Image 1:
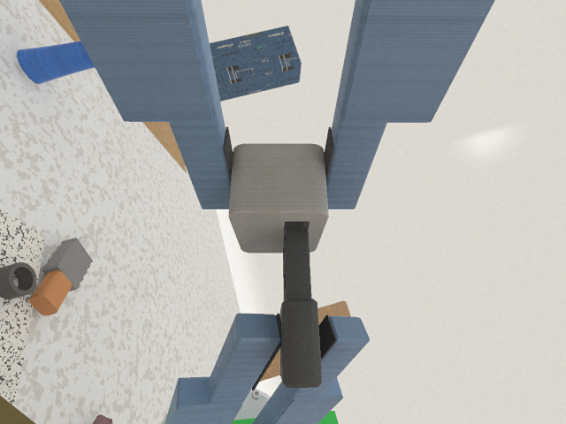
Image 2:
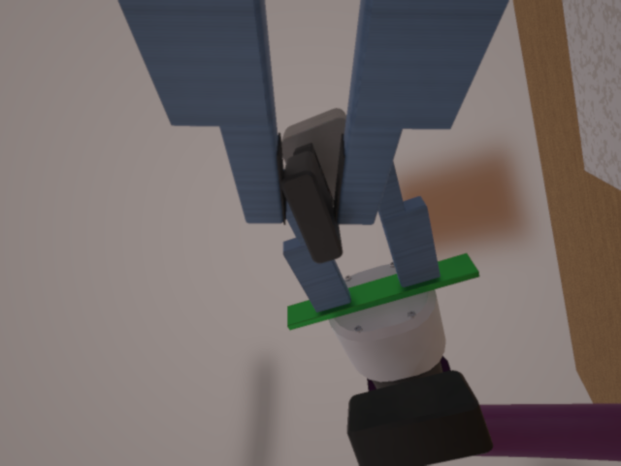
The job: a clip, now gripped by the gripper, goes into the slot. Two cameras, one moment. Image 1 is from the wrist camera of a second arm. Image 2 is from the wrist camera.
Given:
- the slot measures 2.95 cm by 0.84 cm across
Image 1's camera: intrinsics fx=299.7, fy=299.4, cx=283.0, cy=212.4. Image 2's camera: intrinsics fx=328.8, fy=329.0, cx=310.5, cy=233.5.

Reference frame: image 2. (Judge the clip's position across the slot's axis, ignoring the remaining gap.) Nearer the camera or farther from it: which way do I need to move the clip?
Farther from it.
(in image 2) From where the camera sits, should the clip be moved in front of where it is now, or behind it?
behind
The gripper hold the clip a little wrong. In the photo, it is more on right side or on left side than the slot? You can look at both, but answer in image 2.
Left side
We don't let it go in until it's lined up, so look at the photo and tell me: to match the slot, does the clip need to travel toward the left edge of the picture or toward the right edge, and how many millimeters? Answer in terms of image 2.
Toward the right edge, 0.9 mm
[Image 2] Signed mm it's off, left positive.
0.9 mm
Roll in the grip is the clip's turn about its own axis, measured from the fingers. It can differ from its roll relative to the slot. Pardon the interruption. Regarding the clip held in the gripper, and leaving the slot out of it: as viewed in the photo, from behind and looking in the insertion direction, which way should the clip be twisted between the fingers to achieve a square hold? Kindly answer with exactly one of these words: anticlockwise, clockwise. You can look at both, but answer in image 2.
clockwise
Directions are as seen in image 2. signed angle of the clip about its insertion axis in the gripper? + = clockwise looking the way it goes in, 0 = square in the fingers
-20.6°
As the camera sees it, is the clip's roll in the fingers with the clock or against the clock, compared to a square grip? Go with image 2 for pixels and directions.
against the clock
